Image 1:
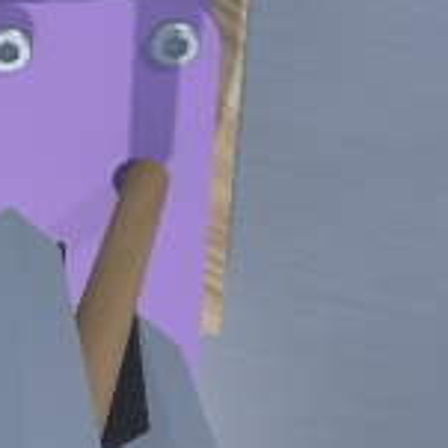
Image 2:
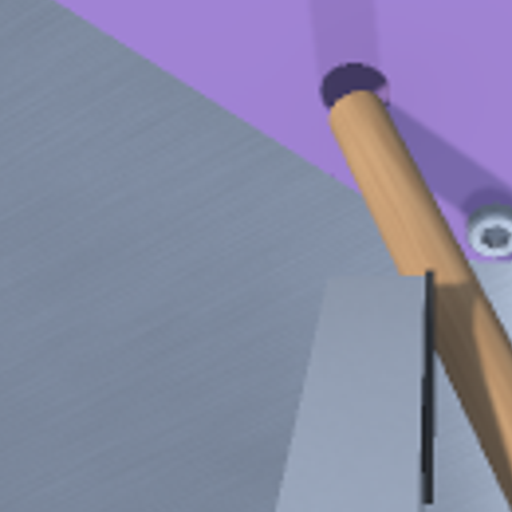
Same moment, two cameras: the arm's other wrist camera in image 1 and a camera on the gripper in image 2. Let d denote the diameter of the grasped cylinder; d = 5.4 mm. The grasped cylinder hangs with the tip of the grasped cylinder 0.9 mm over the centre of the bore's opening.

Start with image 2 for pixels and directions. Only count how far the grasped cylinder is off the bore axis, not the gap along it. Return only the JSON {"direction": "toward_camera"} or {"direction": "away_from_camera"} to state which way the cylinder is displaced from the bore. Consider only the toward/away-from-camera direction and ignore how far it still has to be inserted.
{"direction": "away_from_camera"}

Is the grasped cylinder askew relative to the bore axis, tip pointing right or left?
Left

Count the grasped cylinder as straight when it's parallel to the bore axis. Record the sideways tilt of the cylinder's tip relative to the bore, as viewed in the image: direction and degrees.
Left, 20°
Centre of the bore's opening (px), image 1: (138,179)
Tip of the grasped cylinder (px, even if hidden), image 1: (148,177)
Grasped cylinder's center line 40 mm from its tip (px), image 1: (94,348)
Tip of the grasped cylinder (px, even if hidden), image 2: (355,112)
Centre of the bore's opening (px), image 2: (355,93)
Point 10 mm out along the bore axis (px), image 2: (349,160)
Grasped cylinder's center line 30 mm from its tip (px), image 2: (467,335)
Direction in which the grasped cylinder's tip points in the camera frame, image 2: [-0.34, -0.52, 0.79]
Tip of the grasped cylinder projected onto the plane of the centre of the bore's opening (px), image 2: (356,106)
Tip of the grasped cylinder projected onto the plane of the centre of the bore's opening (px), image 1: (147,173)
